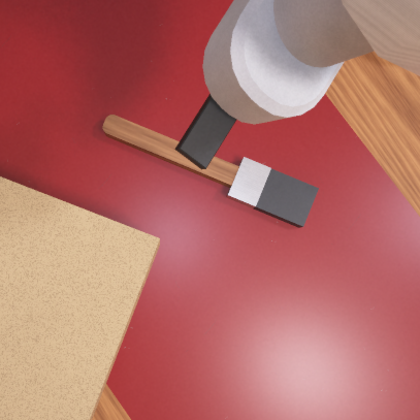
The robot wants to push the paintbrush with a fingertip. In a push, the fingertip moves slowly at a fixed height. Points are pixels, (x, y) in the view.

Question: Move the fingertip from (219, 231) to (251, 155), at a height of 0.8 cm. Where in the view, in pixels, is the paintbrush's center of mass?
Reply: (223, 172)

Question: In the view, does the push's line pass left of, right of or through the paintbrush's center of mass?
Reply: Right of it

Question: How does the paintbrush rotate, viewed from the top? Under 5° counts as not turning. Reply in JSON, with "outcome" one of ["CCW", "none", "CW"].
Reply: {"outcome": "CCW"}
